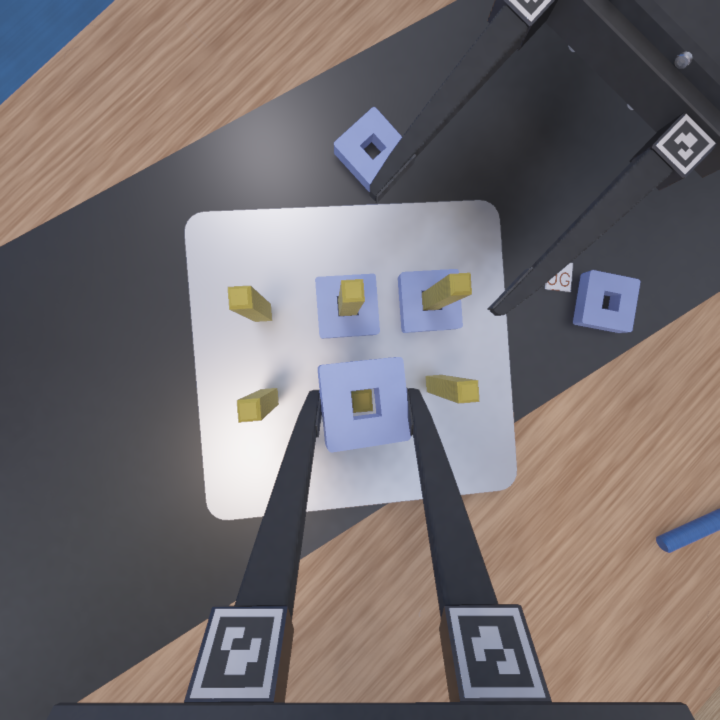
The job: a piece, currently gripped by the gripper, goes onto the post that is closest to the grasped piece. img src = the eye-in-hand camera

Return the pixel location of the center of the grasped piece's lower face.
[361, 401]

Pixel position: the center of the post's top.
[361, 401]

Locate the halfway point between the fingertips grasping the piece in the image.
[364, 393]

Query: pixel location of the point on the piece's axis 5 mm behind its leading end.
[364, 402]

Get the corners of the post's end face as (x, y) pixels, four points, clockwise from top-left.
[353, 394], [368, 392], [370, 408], [354, 409]

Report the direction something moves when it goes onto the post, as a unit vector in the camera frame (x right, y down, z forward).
[-0.08, -0.01, 1.00]

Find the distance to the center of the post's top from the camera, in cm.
15.6 cm

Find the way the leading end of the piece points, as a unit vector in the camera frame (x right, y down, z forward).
[-0.20, 0.01, 0.98]

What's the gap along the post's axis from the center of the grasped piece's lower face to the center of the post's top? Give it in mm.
Can't tell exactly when looking along the axis: probably 1 to 18 mm. A look from the side would help.

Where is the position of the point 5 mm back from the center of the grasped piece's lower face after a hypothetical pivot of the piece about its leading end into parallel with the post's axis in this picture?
[362, 402]

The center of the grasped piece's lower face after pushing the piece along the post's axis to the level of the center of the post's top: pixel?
[360, 400]

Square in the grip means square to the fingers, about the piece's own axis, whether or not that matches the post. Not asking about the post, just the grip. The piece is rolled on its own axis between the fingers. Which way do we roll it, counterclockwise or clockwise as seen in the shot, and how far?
Clockwise, 5°

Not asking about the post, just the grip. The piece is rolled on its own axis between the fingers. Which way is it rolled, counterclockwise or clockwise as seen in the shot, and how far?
Counterclockwise, 5°

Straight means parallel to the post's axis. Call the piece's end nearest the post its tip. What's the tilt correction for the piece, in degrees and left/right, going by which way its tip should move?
7° right

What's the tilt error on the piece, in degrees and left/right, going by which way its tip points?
7° left

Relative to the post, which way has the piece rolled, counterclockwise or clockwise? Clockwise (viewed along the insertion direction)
counterclockwise

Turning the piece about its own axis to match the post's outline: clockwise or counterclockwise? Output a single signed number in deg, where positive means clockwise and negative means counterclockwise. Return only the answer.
2
